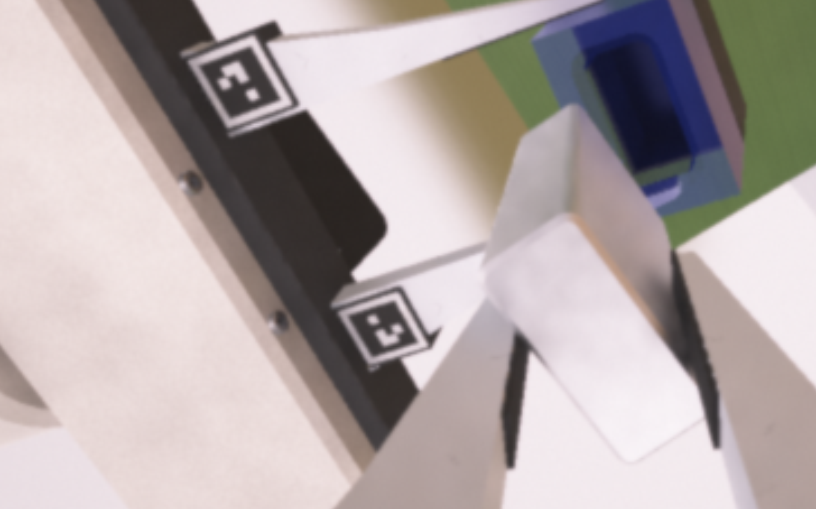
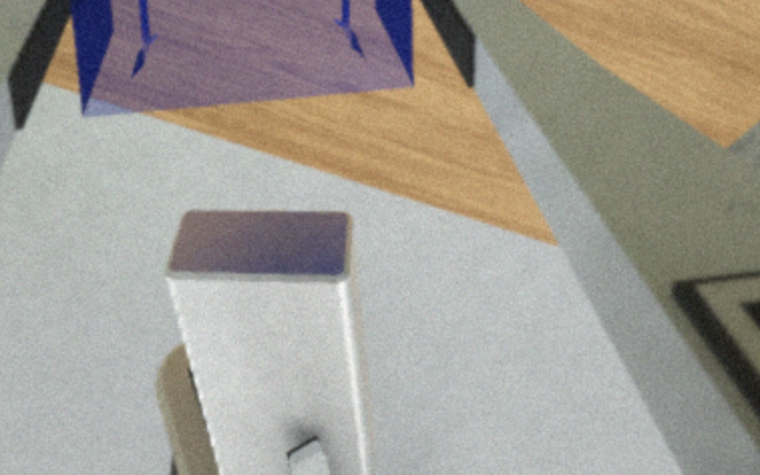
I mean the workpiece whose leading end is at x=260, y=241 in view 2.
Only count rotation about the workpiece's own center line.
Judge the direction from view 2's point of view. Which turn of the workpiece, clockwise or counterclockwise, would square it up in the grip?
Counterclockwise
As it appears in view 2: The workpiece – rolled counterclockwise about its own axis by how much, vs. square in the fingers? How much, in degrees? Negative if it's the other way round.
-31.2
